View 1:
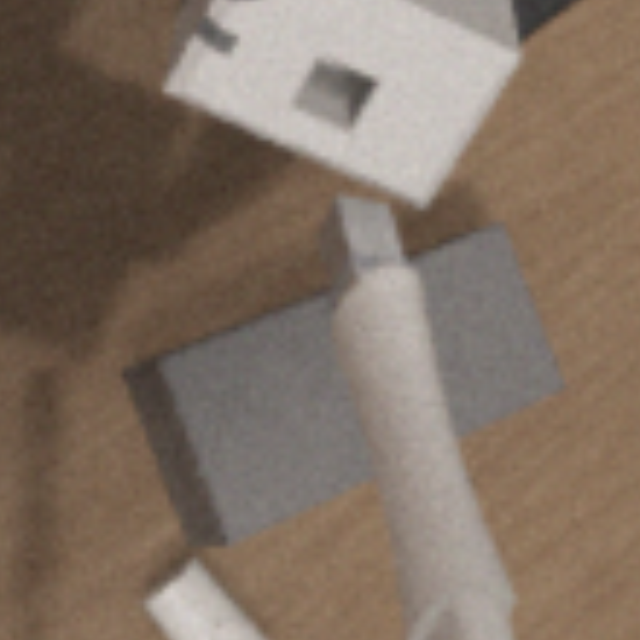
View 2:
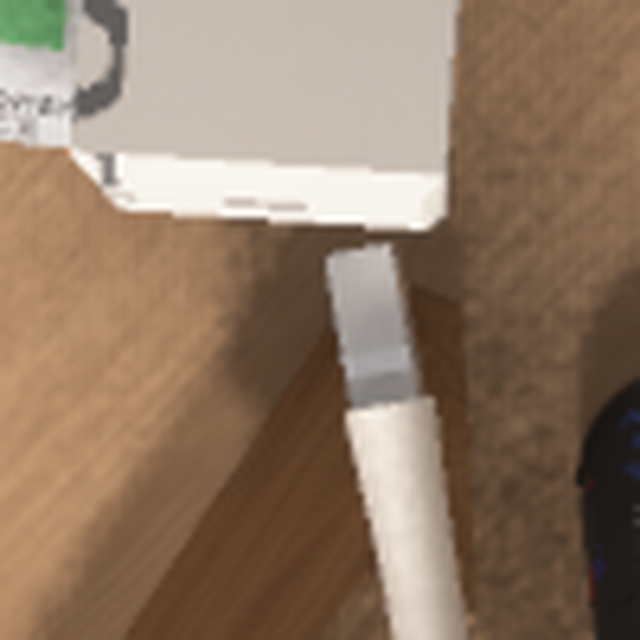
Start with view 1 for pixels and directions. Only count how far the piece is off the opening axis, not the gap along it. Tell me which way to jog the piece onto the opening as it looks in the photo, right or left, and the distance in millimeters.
Left, 1 millimeter
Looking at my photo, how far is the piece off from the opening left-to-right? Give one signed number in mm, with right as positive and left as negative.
+1 mm
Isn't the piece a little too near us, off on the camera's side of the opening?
No
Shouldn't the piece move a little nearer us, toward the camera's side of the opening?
Yes
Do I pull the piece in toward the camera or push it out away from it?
Pull it in toward the camera, 11 mm.
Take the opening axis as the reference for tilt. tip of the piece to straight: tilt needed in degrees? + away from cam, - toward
+11°
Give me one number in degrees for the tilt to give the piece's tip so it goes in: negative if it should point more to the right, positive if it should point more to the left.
-10°
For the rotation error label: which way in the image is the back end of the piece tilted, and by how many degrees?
Right, 10°
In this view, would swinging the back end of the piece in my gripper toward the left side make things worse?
No
